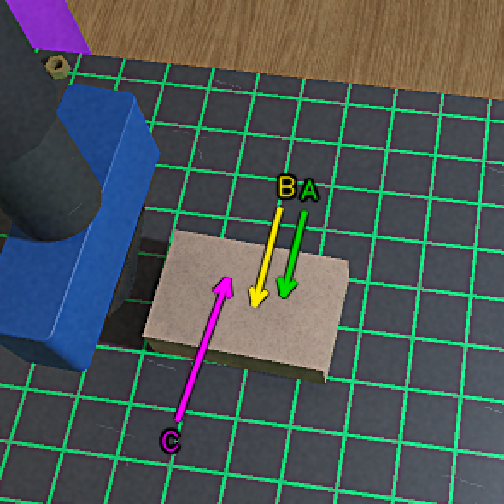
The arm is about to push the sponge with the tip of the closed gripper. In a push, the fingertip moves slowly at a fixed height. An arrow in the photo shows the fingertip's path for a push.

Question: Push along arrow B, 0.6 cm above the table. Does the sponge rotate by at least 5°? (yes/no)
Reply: no
